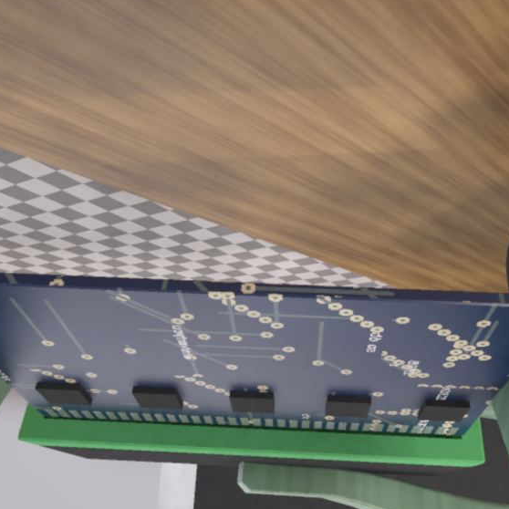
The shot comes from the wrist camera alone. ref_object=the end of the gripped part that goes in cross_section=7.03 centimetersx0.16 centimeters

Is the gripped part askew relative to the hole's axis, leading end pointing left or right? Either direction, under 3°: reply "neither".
neither
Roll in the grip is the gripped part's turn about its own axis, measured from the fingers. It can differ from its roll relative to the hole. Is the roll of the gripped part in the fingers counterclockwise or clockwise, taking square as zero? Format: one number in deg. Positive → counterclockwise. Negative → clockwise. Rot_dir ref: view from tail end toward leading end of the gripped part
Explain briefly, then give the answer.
Across its leading end, its midline runs from (54, 412) to (454, 430)
Square in the fingers, that would run from (54, 412) to (454, 430)
So it's rolled about 0°
So: 0
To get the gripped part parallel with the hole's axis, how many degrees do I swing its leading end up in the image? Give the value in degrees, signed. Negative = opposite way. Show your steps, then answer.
Leading end at (253, 421)
30 mm back along its center line: (238, 344)
If it were straight, that would be at (239, 383)
The difference has a component of 40.0 px up in the image
At about 8.39 px/mm, that's 40.0 / 8.39 = 4.8 mm
Its tail end leans asin(4.8 / 30) = 9° that way, so its leading end points down in the image
So: 9
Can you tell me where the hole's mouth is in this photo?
(253, 421)
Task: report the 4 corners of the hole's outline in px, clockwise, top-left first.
(52, 404), (455, 425), (457, 439), (48, 418)
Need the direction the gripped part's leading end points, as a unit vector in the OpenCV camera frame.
[-0.01, 0.65, 0.76]
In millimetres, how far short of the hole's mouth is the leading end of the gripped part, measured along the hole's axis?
Can't tell exactly when looking along the axis: about 0 to 4 mm. A look from the side would help.
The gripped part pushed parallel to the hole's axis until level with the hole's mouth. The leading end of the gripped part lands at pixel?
(253, 421)
